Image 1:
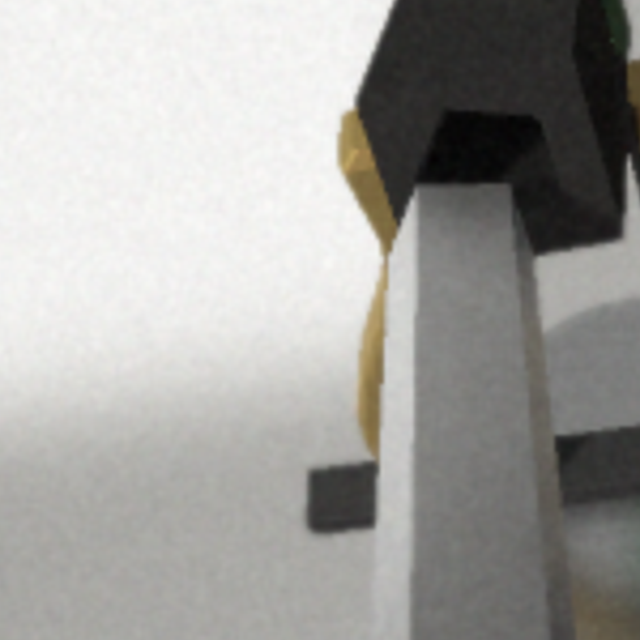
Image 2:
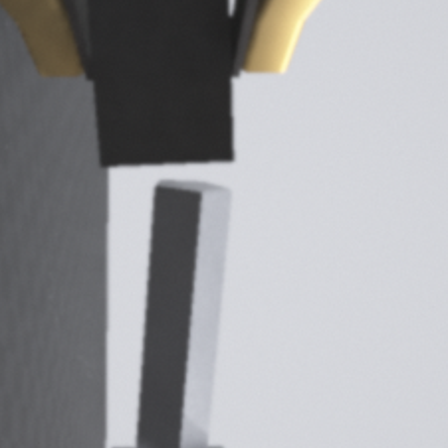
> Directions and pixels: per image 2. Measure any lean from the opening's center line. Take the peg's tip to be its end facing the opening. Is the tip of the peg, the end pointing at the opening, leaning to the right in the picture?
Yes
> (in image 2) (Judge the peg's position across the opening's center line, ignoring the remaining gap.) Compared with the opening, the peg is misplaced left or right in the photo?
Right
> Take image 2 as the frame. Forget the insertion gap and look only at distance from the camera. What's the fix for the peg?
Move it away from the camera.
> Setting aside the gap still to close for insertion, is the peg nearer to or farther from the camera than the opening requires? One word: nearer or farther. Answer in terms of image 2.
nearer
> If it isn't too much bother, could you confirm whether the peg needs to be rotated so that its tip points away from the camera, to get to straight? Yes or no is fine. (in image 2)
No
